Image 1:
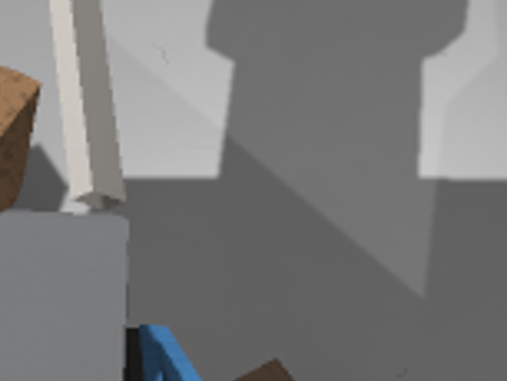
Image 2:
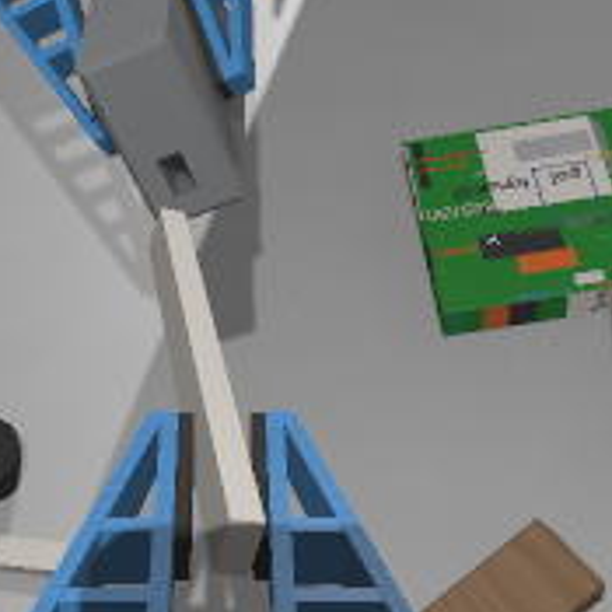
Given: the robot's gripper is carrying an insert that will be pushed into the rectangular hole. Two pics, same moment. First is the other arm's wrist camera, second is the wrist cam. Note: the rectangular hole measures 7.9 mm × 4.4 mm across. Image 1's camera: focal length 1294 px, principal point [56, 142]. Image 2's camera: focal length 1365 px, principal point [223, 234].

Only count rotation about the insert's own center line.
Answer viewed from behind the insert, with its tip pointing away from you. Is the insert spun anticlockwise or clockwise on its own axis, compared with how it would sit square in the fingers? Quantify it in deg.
15 degrees clockwise
